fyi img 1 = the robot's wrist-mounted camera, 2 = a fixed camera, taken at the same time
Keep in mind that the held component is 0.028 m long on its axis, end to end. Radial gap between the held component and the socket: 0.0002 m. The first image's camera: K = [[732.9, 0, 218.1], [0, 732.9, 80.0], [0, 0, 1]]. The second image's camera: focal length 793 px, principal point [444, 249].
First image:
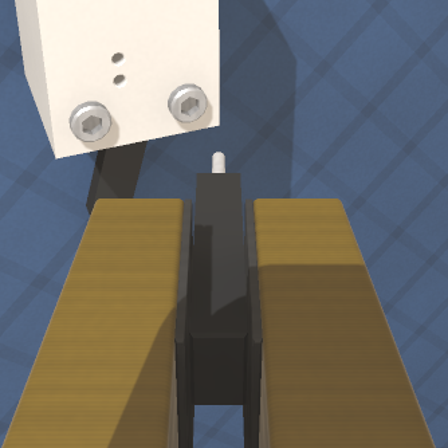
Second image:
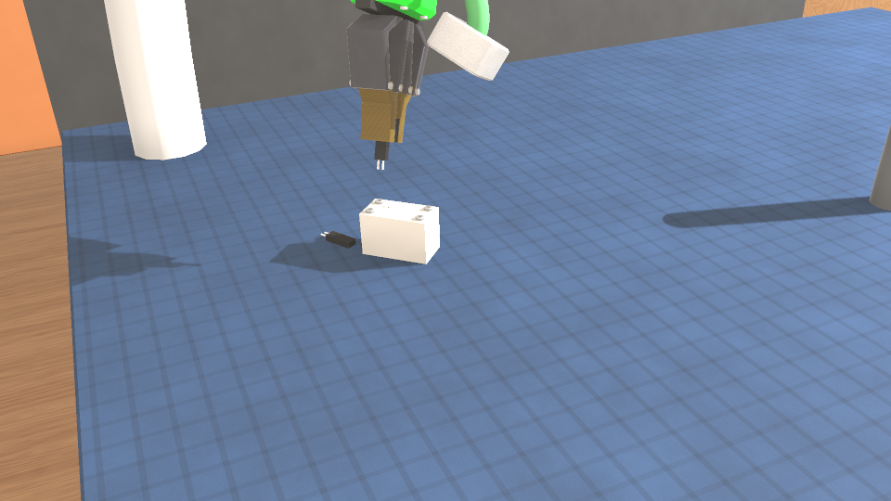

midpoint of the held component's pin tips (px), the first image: [218, 170]
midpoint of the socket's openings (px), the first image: [119, 70]
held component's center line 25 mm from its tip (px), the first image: [218, 339]
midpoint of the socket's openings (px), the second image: [385, 206]
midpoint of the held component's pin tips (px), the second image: [380, 169]
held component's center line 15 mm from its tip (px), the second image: [382, 146]
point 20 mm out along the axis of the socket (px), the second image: [383, 180]
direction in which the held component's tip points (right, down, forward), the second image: [-0.10, 0.99, 0.14]
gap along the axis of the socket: 29.4 mm
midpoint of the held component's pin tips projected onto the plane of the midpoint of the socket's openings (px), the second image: [383, 209]
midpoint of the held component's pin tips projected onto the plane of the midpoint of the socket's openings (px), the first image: [144, 67]

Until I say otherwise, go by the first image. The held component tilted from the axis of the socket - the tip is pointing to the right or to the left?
right

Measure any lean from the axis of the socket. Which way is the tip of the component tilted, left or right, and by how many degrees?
Right, 22 degrees

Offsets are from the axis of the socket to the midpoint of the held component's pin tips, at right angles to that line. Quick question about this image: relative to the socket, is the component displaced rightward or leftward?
It's displaced rightward.

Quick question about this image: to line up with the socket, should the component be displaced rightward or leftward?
It should be displaced leftward.

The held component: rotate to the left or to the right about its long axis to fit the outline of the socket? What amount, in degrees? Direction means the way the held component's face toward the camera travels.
0 degrees

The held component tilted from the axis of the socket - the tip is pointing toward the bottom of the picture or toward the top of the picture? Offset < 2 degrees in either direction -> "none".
none
